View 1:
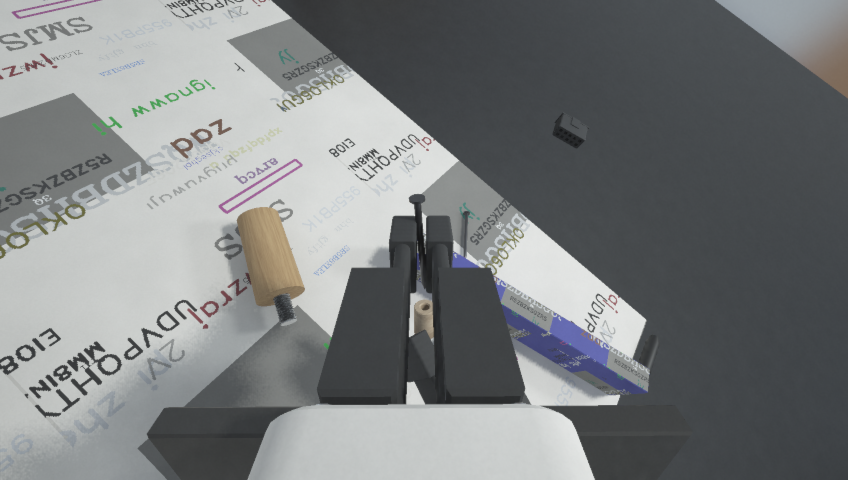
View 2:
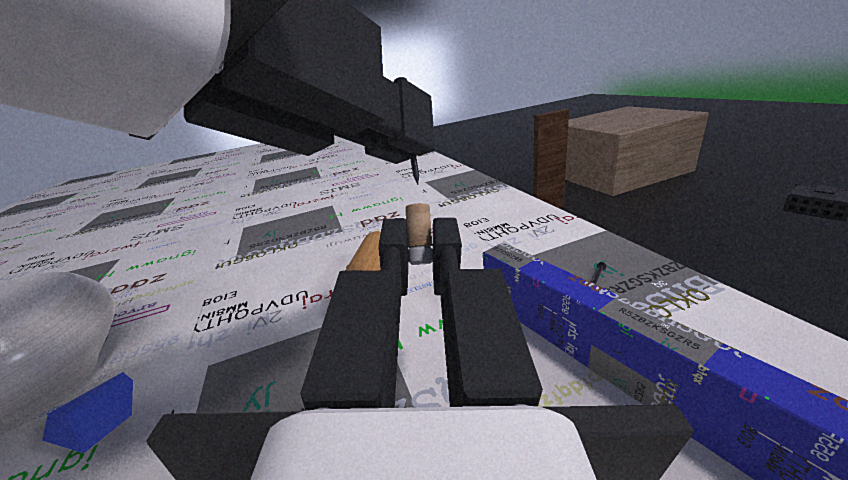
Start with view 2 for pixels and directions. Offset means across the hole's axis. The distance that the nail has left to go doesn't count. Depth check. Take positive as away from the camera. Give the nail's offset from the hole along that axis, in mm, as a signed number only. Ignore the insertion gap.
+1
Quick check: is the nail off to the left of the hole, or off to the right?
It's off to the right.
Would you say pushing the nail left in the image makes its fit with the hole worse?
No
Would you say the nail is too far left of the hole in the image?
No
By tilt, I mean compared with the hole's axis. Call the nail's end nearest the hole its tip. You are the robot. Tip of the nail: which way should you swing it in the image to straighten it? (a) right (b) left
b
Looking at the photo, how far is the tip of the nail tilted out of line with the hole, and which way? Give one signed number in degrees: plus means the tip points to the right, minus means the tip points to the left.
6°
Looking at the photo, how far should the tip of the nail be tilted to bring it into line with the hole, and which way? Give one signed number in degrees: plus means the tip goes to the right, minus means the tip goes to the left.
-6°
